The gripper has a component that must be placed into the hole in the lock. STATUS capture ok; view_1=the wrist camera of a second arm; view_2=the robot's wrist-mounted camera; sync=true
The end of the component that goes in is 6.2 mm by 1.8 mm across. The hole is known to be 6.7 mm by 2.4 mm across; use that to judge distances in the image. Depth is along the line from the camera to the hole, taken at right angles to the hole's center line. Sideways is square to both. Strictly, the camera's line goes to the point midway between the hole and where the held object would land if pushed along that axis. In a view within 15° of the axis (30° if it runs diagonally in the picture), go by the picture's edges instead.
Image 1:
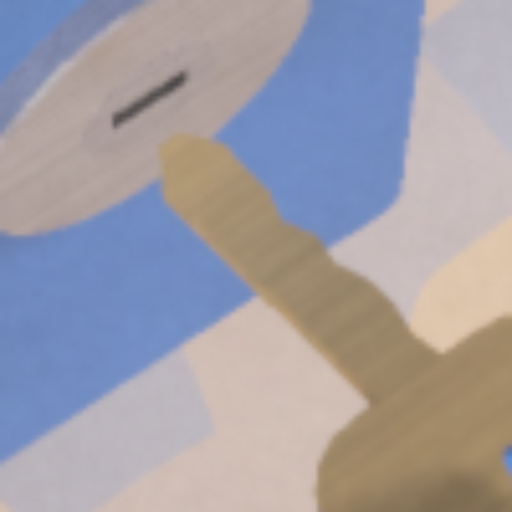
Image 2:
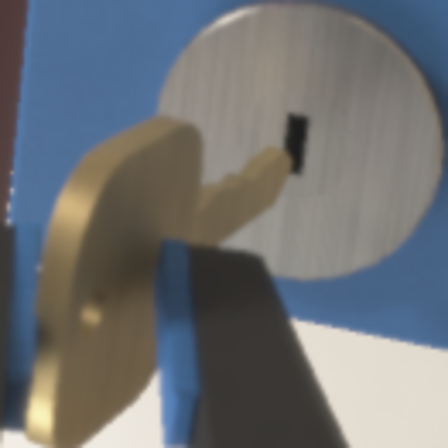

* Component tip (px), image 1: (170, 146)
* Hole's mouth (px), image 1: (148, 99)
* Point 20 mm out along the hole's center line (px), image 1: (309, 300)
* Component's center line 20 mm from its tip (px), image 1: (344, 315)
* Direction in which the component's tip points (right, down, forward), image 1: [-0.59, -0.63, 0.51]
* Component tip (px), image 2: (281, 166)
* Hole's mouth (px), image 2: (295, 144)
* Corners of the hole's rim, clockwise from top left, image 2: (287, 112), (310, 116), (302, 176), (280, 172)
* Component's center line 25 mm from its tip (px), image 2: (188, 230)
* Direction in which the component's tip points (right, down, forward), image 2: [0.43, -0.10, 0.90]
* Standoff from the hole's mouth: 4.3 mm
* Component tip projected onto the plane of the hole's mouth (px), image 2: (288, 153)
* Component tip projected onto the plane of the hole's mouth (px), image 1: (136, 104)

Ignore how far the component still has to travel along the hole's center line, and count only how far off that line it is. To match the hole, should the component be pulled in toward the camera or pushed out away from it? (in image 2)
Pulled in

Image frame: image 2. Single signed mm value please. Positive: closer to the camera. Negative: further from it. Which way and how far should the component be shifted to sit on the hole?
1.3

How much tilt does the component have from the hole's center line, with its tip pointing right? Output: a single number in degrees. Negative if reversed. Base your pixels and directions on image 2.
11.5

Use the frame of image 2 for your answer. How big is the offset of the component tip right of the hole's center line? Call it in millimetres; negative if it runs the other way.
-0.2
